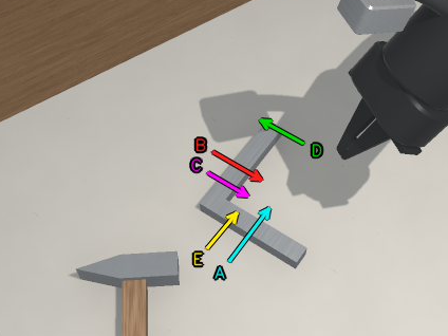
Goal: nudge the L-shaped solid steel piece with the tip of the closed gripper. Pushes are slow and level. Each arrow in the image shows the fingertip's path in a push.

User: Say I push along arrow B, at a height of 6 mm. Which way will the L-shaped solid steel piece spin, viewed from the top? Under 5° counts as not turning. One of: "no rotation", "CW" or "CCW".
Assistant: CW
